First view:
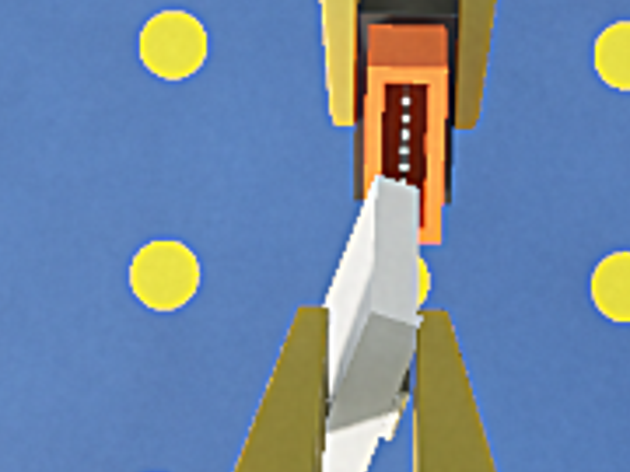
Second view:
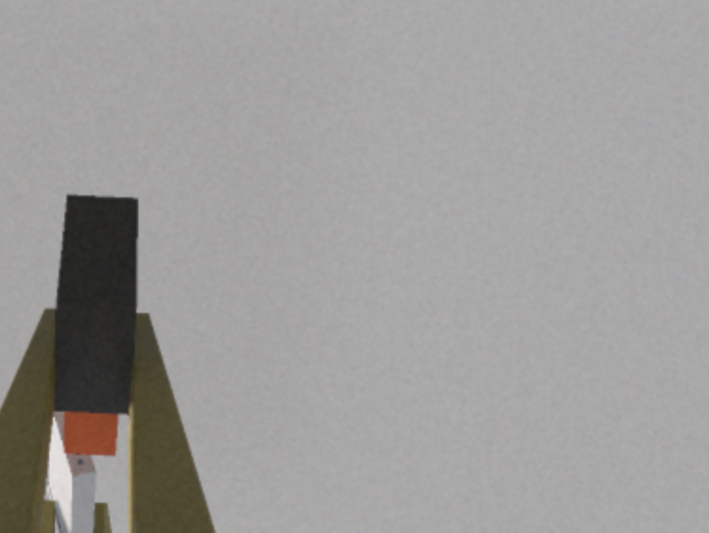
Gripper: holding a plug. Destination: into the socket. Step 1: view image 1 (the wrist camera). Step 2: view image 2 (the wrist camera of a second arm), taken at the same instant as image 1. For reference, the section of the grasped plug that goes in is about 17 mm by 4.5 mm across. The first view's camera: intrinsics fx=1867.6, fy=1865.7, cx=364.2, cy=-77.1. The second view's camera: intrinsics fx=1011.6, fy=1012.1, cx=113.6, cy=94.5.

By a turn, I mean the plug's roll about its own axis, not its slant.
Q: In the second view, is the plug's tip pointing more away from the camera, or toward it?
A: toward
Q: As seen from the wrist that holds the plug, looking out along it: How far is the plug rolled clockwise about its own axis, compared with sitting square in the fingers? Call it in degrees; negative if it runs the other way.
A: +18
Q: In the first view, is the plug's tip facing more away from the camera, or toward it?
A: away
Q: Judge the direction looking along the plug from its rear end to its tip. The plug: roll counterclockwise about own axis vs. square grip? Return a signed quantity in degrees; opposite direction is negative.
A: -18
